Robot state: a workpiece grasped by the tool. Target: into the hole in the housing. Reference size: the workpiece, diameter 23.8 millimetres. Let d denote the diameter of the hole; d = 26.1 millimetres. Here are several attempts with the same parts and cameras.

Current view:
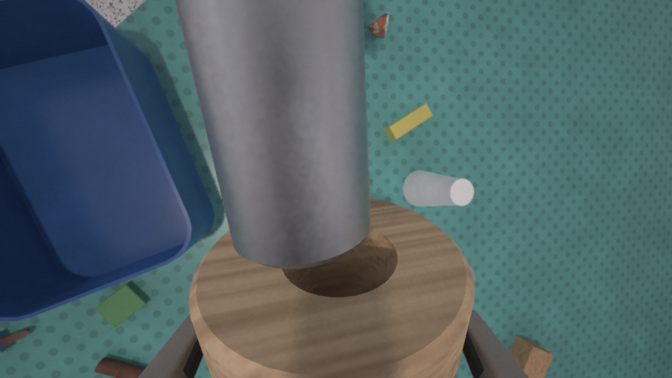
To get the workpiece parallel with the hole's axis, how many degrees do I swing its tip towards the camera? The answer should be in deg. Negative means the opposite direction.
-4.1

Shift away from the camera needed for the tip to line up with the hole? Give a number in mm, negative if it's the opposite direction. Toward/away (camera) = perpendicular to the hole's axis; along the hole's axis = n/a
8

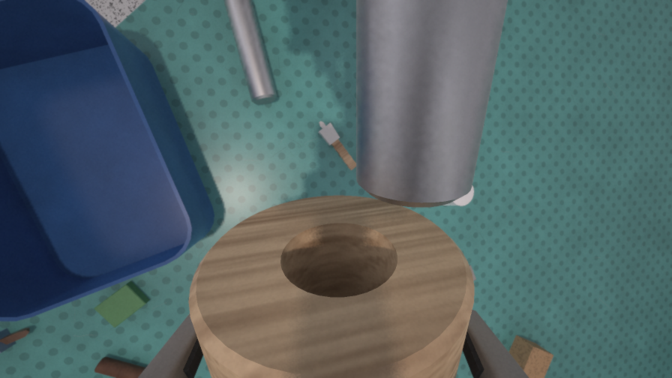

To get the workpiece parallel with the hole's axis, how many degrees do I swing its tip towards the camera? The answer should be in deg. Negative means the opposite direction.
0.0

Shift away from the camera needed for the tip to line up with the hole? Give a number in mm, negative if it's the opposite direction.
-7

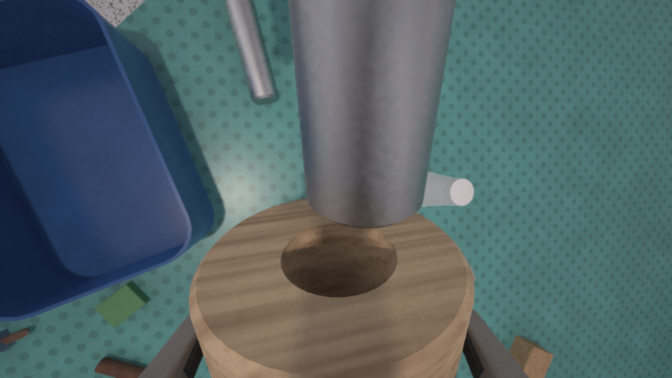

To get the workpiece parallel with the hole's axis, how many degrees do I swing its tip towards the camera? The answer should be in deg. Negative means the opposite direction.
5.6

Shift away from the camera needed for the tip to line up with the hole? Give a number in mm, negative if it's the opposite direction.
-1
